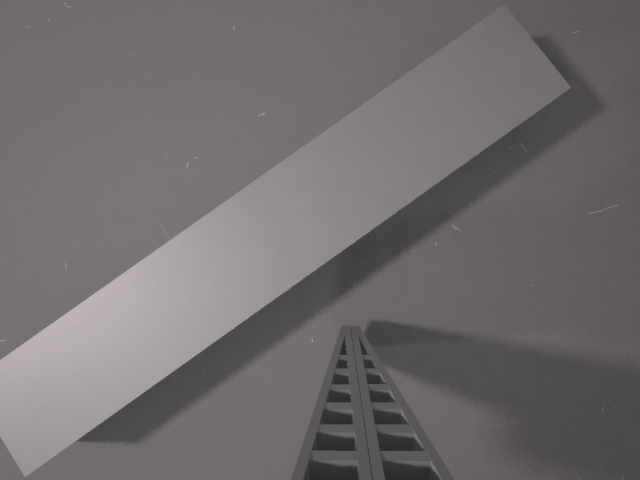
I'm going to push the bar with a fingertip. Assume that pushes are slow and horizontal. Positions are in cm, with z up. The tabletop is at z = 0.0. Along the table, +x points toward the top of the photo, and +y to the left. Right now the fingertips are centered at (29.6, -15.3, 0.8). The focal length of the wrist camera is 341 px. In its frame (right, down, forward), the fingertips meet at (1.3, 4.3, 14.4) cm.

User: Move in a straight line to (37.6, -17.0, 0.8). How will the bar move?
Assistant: It slides, and turns counterclockwise by about 10° (seen from above).
